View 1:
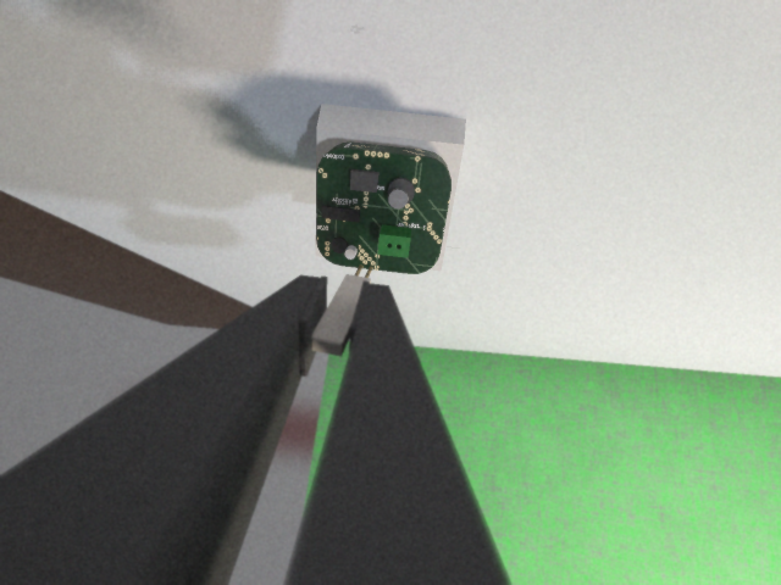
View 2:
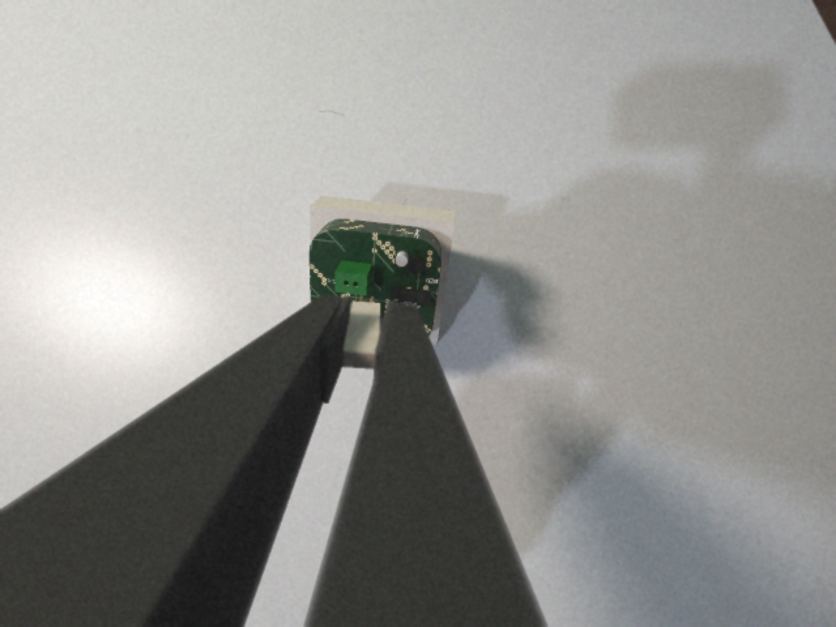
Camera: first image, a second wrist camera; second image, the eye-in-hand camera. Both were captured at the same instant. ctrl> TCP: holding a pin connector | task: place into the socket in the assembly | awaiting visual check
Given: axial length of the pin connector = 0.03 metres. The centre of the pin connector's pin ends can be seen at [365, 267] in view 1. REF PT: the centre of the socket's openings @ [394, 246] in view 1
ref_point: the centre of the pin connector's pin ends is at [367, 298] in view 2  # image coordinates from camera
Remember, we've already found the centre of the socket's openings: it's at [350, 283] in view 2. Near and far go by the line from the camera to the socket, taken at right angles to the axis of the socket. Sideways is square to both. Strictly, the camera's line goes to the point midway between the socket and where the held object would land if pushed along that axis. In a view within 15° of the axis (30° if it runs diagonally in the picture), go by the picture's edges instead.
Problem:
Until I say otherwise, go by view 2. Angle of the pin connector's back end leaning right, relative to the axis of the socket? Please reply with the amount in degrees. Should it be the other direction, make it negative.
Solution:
5
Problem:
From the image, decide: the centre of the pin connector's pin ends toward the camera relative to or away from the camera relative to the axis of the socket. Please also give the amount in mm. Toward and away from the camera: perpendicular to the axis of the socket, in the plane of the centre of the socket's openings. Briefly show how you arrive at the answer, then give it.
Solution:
View 2: tip at [367, 298], socket at [350, 283]
View 1: tip at [365, 267], socket at [394, 246]
Let g be the gap along the axis, d the offset away from view 2's camera, and s the offset to the right in view 2
s ≈ 5.3 mm
In view 2 it looks 1.3 mm out along the axis: 0.47 g + 0.88 d - 0.04 s = 1.3
In view 1 it looks 6.3 mm out along the axis: 0.38 g - 0.88 d - 0.27 s = 6.3
Solving: g = 10.9 mm, d = -4.1 mm
Answer: Toward, 4.1 mm
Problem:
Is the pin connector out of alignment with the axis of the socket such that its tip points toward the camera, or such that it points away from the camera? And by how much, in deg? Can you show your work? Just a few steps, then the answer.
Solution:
Tip at [367, 298]
30 mm back along its center line: [360, 359]
If it were straight, that would be at [338, 373]
The difference has a component of 20.0 px toward the camera
At about 4.53 px/mm, that's 20.0 / 4.53 = 4.4 mm
Its back end leans asin(4.4 / 30) = 8° that way, so its tip points away from the camera
Answer: Away, 8°
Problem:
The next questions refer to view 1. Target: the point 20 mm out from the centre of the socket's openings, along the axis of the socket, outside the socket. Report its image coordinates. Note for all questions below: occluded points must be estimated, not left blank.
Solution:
[388, 279]
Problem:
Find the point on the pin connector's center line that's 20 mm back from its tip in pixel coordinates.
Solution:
[342, 315]
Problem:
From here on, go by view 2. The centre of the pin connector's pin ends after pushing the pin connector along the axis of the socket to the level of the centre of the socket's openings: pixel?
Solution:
[374, 279]
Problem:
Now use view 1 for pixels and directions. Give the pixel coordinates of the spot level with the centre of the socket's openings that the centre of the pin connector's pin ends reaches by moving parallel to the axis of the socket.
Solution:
[370, 250]
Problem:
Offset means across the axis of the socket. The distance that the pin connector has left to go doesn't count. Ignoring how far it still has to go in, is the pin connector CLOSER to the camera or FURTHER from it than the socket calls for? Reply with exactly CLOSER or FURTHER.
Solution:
FURTHER
